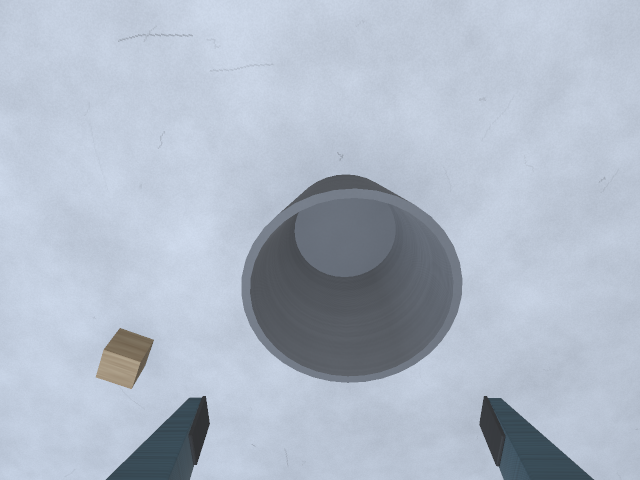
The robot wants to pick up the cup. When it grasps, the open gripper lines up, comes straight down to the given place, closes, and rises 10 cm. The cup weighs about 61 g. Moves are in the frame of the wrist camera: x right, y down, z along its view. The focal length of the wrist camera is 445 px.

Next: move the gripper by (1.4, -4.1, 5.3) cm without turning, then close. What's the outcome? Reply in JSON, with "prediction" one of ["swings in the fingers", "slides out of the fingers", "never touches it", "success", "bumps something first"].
{"prediction": "bumps something first"}

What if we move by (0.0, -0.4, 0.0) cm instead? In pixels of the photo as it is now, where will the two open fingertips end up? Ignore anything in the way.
(208, 397) and (481, 397)

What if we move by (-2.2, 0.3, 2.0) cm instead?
(164, 398) and (405, 399)
